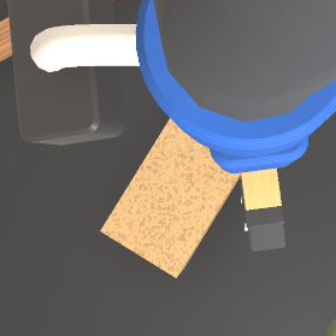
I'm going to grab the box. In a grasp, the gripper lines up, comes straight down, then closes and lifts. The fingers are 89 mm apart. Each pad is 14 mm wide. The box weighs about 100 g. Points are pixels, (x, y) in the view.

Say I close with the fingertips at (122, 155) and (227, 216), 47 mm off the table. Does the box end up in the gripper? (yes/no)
yes
